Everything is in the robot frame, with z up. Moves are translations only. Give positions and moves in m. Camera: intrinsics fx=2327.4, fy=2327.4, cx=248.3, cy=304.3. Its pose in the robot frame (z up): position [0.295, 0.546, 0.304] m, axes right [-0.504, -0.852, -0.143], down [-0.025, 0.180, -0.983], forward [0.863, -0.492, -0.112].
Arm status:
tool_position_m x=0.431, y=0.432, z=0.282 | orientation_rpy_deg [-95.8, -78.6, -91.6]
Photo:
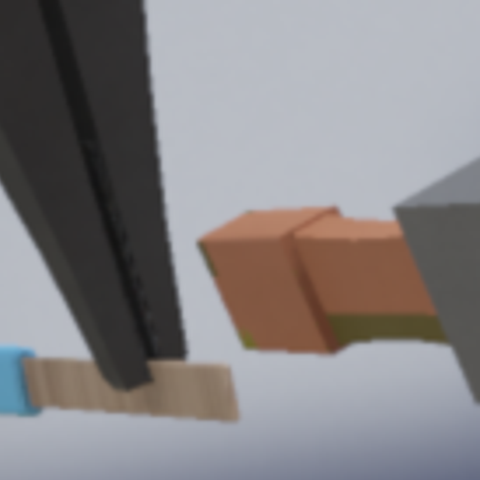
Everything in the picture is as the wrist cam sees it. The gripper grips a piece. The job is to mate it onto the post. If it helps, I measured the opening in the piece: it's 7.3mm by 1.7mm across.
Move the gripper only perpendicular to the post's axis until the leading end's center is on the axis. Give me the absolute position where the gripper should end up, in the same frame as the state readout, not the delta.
x=0.431, y=0.425, z=0.268
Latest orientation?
[-95.8, -78.6, -91.6]
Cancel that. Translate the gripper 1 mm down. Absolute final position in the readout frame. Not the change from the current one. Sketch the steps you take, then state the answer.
Now at x=0.431, y=0.432, z=0.282
Move by x=0.000, y=0.000, z=-0.001
x: 0.431 + 0.000 = 0.431
y: 0.432 + 0.000 = 0.432
z: 0.282 - 0.001 = 0.281
So: x=0.431, y=0.432, z=0.281
